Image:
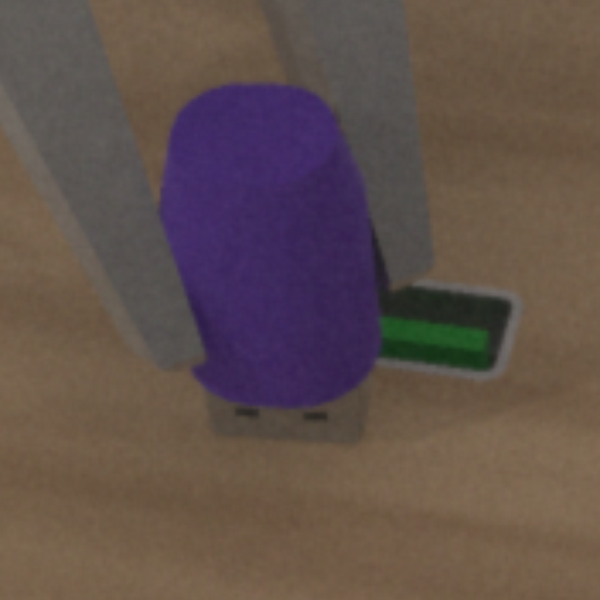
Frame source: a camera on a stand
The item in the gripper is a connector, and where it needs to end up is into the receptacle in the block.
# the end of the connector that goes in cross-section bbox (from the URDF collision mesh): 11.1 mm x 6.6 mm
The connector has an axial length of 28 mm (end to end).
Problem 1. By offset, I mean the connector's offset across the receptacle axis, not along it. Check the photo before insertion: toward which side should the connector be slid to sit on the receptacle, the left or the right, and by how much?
The right, 10 mm
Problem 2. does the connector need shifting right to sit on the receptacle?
yes
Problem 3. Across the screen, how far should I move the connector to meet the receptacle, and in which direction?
10 mm to the right
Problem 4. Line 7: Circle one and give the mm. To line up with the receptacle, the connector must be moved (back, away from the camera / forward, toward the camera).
Back, away from the camera, 6 mm
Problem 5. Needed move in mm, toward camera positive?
-6 mm
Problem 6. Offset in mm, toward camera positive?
6 mm
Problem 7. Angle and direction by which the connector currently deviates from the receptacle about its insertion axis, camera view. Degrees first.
6° counterclockwise
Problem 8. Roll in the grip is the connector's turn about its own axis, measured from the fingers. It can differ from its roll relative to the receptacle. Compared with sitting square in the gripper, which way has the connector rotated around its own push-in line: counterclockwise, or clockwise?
It has rotated clockwise, by 32 degrees.
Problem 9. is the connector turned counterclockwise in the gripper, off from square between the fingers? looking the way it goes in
no
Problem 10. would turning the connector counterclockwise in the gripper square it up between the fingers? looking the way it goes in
yes
